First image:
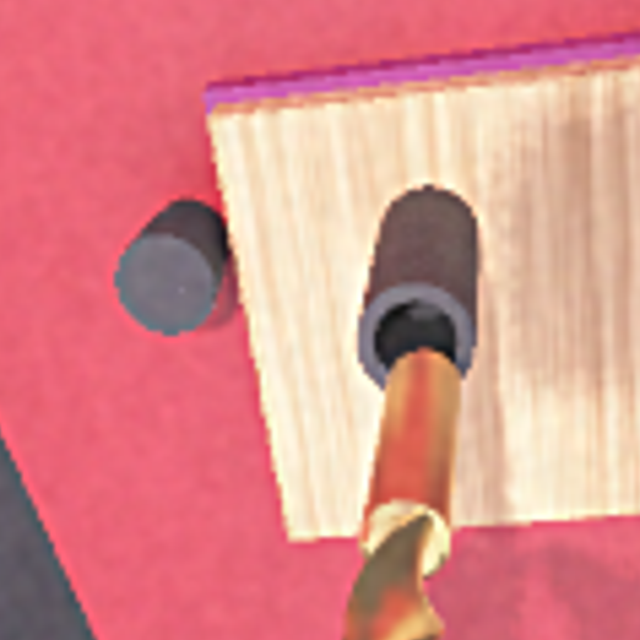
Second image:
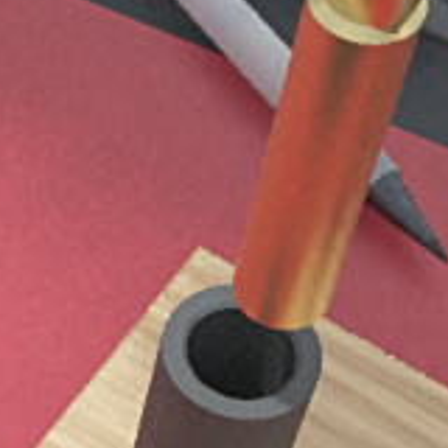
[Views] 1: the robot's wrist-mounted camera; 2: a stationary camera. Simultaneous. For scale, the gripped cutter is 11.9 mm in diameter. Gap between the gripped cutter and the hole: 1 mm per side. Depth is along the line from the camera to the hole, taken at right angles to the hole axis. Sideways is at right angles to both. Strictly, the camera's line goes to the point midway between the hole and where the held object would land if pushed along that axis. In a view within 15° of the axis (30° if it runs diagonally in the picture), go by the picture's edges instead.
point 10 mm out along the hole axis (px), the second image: (255, 306)

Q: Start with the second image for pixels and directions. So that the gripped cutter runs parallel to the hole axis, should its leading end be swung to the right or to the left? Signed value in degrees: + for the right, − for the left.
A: -1
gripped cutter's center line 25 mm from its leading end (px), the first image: (416, 451)
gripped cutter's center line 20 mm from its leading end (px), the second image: (309, 194)
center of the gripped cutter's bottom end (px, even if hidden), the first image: (424, 383)
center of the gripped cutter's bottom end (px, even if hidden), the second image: (280, 294)
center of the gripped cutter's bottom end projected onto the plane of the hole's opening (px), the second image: (262, 347)
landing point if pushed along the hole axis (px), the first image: (427, 353)

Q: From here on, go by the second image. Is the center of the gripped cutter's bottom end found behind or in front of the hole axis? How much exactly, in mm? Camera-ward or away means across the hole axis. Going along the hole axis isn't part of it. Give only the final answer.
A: behind, 1.3 mm

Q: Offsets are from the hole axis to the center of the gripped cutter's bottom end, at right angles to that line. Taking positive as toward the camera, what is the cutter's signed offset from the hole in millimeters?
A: -1.3 mm

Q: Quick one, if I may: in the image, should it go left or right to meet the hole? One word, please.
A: left

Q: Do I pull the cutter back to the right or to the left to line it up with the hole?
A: left
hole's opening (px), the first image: (415, 344)
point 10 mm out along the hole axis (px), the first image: (412, 368)
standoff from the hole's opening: 12.1 mm
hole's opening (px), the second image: (241, 350)

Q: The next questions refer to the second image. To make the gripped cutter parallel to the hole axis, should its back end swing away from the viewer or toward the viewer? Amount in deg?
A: 0°

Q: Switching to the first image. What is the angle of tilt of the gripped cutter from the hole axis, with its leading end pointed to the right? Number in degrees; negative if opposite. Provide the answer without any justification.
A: 0

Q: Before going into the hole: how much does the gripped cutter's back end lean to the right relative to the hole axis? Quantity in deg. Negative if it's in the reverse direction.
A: 0
